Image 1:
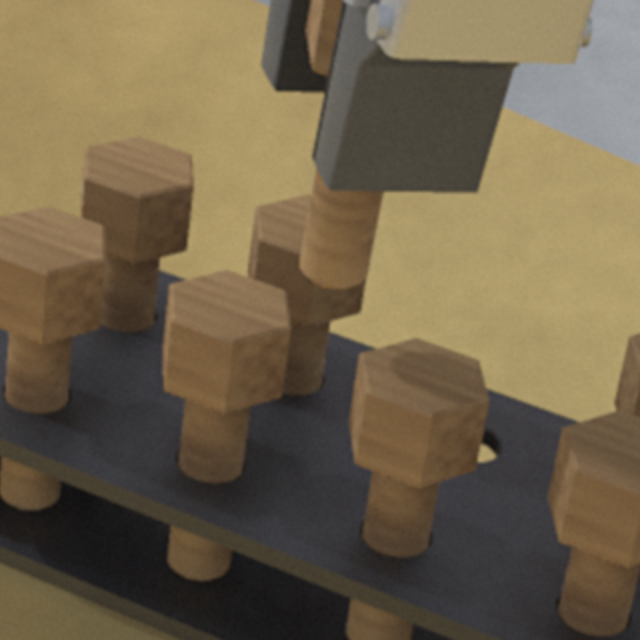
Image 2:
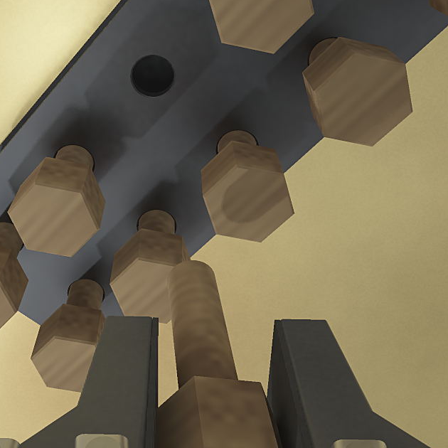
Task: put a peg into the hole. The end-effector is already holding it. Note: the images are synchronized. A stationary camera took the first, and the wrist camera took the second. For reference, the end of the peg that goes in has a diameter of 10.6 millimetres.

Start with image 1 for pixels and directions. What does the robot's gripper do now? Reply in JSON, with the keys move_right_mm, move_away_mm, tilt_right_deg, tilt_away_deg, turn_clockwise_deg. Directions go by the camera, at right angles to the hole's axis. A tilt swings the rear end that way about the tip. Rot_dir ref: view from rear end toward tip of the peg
{"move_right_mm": 26.0, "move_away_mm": 21.6, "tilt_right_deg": -2, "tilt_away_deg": 4, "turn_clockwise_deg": 0}

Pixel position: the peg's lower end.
(332, 273)

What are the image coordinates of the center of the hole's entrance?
(468, 441)

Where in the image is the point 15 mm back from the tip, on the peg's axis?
(347, 193)

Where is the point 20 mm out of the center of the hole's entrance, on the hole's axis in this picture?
(487, 343)

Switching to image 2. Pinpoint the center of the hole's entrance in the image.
(152, 77)

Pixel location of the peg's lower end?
(190, 276)

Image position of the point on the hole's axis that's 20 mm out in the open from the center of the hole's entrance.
(149, 104)

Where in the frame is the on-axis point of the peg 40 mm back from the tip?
(215, 425)

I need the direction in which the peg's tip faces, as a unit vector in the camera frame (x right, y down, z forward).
[-0.06, -0.46, 0.89]

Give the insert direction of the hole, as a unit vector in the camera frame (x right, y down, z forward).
[0.02, -0.46, 0.89]

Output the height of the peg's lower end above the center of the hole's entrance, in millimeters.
41.2 mm

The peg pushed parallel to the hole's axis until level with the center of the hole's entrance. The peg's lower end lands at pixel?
(188, 188)

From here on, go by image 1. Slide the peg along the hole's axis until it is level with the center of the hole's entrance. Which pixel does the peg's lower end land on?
(300, 488)

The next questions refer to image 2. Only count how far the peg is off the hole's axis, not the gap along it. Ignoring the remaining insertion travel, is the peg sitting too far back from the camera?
Yes.

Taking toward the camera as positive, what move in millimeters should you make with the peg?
32.2 mm

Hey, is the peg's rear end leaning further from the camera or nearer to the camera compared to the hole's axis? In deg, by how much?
0°

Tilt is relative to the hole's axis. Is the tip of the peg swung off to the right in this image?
No.

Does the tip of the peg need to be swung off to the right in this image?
Yes.
